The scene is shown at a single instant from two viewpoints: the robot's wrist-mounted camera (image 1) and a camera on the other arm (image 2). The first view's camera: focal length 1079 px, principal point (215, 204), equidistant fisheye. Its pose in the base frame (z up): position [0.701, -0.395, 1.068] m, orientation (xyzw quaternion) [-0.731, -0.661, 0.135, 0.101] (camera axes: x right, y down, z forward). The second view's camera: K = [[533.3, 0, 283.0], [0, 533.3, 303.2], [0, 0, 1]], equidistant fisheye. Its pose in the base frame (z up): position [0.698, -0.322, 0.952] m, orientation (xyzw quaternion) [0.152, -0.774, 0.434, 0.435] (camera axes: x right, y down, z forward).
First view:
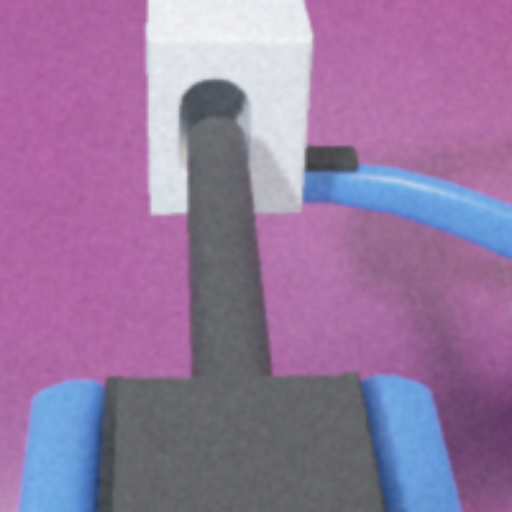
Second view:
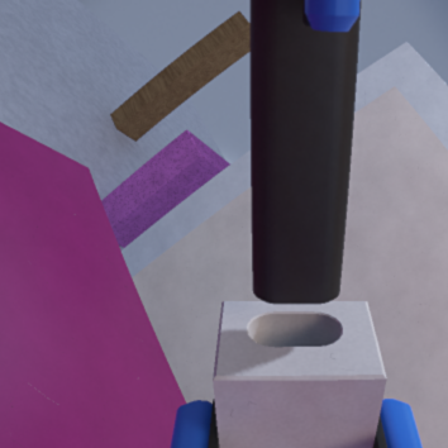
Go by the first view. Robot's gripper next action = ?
It's lined up and straight, so slide it straight in.

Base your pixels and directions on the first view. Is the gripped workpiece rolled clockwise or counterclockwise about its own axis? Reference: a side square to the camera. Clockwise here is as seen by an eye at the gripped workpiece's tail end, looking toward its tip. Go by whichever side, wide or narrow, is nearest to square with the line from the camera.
clockwise

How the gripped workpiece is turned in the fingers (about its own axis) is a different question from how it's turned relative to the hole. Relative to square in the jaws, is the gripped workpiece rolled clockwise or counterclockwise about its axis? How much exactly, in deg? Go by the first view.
0 deg
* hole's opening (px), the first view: (214, 133)
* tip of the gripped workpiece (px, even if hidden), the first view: (216, 162)
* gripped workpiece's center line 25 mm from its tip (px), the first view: (223, 274)
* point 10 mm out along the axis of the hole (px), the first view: (216, 171)
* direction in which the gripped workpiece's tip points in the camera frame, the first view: [-0.03, -0.56, 0.83]
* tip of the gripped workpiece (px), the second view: (296, 294)
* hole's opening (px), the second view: (295, 328)
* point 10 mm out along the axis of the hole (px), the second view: (296, 283)
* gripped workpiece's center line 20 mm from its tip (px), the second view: (300, 189)
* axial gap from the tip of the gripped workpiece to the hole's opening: 7.7 mm
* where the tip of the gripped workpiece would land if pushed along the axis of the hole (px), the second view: (295, 328)
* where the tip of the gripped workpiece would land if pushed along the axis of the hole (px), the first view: (214, 133)
